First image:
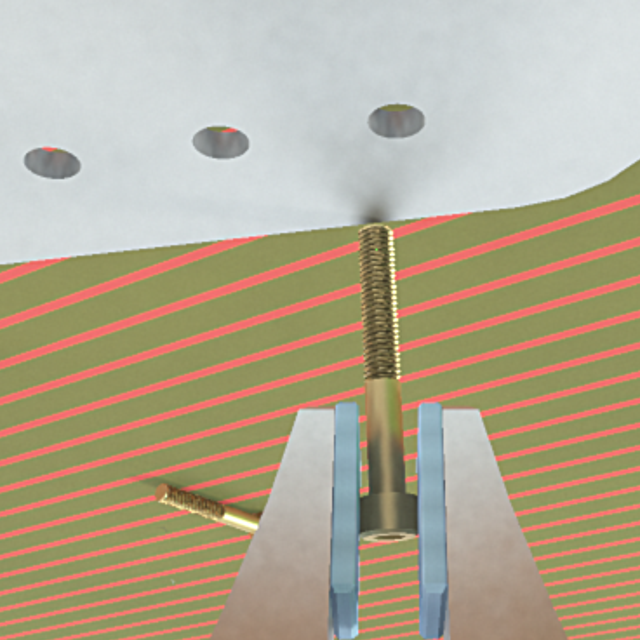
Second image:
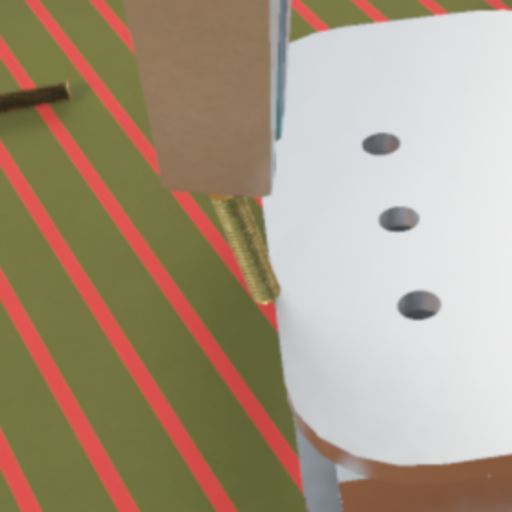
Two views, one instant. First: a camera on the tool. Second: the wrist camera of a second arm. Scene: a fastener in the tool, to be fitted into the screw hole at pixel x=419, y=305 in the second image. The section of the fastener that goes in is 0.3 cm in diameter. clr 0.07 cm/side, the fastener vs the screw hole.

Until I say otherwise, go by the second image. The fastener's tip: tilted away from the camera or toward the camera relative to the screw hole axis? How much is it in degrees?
0°

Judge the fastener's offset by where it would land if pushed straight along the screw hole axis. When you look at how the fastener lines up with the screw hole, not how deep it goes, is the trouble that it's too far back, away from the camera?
Yes

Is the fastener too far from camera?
Yes

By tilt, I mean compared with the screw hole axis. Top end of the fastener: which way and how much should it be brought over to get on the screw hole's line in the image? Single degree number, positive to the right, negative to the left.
10°

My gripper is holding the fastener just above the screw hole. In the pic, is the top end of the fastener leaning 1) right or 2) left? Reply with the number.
2

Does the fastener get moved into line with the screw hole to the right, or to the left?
right

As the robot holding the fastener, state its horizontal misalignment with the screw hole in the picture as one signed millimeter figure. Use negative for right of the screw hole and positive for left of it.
+14.6 mm
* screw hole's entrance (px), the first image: (396, 121)
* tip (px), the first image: (375, 230)
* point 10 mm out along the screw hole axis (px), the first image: (399, 235)
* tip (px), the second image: (267, 293)
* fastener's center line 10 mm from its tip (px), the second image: (235, 217)
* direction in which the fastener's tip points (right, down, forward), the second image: [0.20, 0.68, 0.71]
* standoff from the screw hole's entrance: 0.4 mm
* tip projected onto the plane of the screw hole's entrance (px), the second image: (267, 296)
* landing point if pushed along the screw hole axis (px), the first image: (375, 226)

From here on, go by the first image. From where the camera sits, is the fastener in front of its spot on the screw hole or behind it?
behind

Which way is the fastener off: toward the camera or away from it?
Away from the camera, 14.9 mm.
